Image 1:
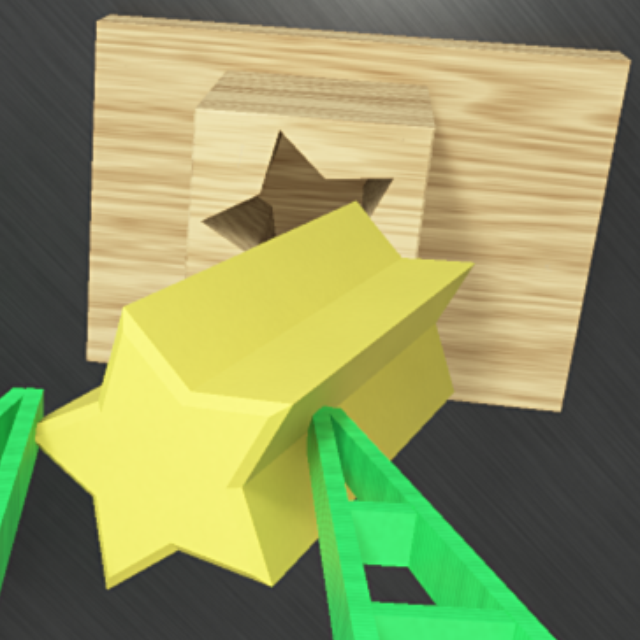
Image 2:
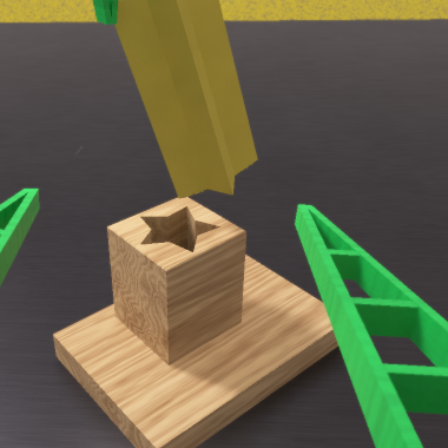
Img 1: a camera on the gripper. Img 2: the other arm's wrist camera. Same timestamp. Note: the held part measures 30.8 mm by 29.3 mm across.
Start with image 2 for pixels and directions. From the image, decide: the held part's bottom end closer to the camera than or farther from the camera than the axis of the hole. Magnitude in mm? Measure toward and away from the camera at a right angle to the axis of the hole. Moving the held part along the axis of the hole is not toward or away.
4.2 mm farther
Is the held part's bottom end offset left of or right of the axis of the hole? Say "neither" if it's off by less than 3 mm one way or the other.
Right
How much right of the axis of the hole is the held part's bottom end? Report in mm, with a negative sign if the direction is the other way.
13.3
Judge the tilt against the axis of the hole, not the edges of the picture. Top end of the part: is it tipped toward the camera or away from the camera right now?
toward
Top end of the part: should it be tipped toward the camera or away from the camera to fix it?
away
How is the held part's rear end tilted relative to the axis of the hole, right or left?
Left
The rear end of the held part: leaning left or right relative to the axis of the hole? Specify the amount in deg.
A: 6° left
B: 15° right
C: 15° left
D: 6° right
C
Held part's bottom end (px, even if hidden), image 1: (378, 310)
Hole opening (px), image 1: (302, 230)
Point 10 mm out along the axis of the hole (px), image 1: (298, 247)
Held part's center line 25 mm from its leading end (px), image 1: (318, 352)
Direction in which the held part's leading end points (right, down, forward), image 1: [0.45, -0.31, 0.84]
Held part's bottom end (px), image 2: (213, 174)
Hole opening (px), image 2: (176, 228)
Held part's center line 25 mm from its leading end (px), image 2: (195, 115)
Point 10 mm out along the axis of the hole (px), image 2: (175, 204)
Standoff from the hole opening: 19.8 mm
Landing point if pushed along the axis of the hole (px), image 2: (212, 222)
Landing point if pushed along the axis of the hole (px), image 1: (379, 271)
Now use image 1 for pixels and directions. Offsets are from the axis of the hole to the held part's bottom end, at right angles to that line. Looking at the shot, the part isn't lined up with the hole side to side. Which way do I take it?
Left
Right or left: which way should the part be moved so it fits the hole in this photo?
left
